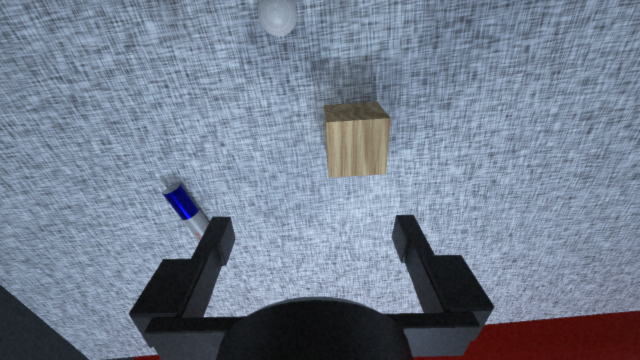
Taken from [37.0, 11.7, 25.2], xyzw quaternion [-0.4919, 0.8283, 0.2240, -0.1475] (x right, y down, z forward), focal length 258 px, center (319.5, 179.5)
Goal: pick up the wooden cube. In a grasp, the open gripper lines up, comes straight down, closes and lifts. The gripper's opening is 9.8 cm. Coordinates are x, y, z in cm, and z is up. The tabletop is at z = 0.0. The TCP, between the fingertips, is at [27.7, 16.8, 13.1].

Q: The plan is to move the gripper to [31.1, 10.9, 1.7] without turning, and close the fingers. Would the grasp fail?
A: Yes

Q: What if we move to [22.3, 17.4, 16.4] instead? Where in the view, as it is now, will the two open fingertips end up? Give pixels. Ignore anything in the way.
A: [267, 327] and [428, 324]

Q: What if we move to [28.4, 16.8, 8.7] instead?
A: [244, 181] and [375, 180]
